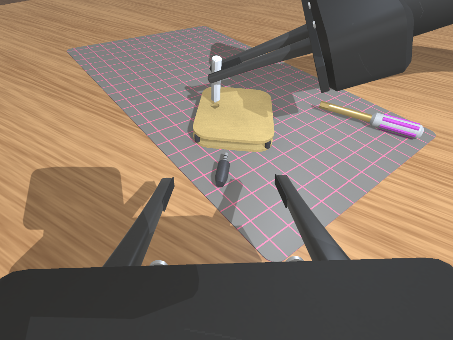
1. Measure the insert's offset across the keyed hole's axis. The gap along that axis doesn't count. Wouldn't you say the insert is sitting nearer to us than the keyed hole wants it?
No

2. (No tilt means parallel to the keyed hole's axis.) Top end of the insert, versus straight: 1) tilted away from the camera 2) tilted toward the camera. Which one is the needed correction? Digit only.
1

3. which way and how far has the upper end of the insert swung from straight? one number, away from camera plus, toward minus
-9°
